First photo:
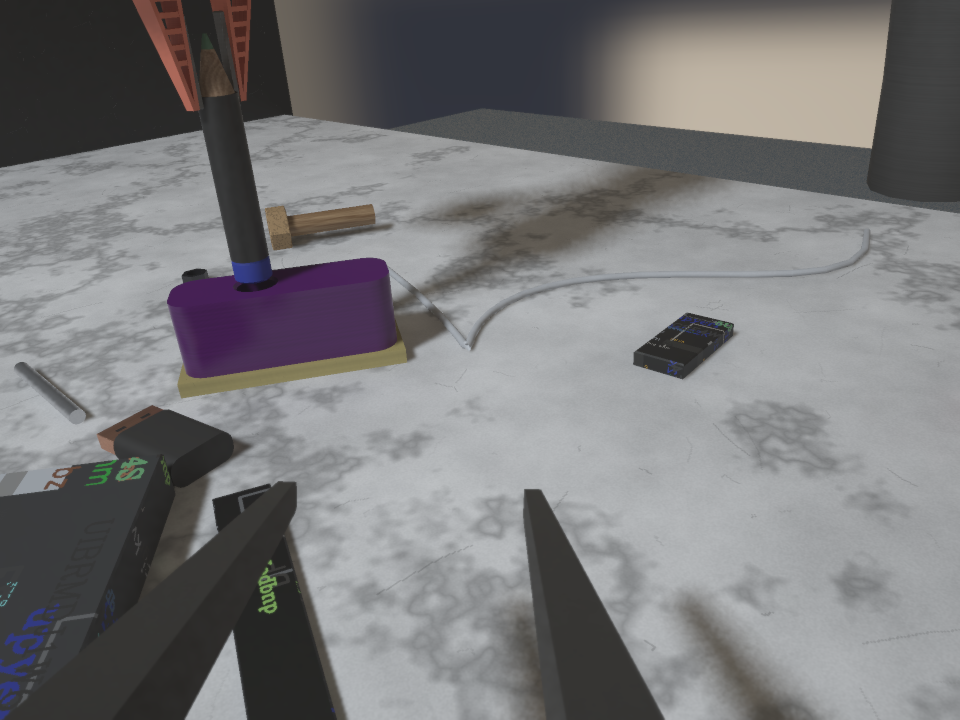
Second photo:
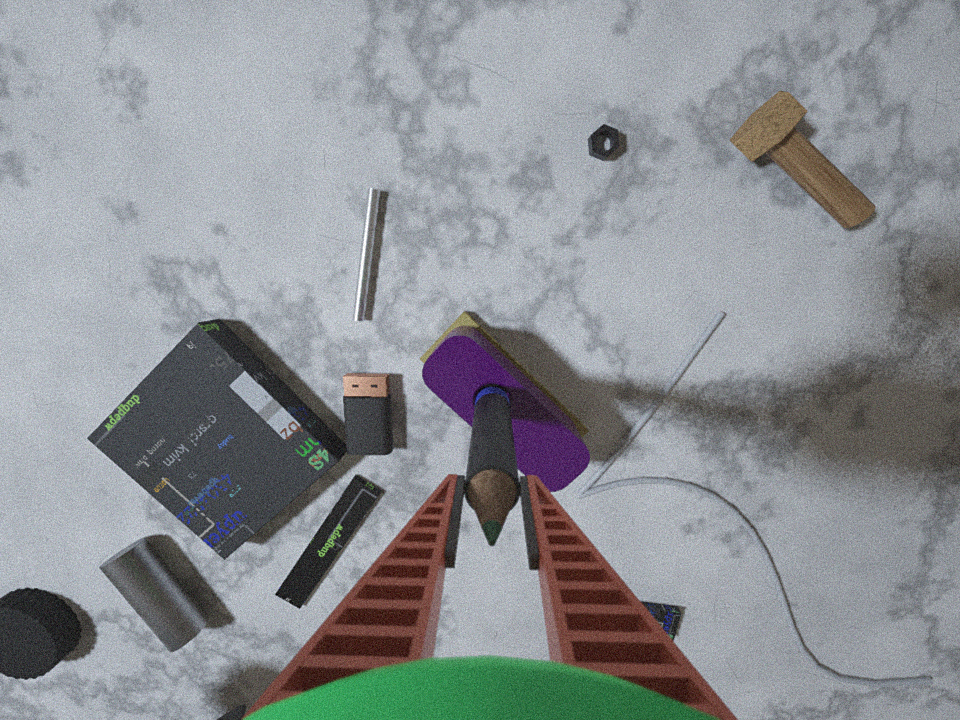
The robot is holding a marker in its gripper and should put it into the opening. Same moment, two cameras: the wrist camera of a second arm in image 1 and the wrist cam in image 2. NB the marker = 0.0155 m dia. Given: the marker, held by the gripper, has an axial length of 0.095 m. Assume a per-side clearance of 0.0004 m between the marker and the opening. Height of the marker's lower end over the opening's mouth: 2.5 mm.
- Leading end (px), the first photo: (254, 278)
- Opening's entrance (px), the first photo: (255, 283)
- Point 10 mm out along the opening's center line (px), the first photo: (251, 261)
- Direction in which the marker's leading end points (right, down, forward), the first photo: [0.05, 0.88, 0.46]
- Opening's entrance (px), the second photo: (492, 401)
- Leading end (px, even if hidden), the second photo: (492, 402)
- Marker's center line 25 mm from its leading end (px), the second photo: (492, 423)
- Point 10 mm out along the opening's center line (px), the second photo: (492, 408)
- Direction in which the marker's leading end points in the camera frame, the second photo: [0.03, -0.23, 0.97]
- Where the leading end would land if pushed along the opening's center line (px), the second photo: (492, 400)
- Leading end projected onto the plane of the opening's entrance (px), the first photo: (255, 283)

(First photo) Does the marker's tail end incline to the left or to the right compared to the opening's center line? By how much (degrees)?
0 deg

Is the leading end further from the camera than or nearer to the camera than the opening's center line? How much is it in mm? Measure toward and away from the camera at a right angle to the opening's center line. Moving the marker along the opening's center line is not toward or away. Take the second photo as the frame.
0.1 mm nearer
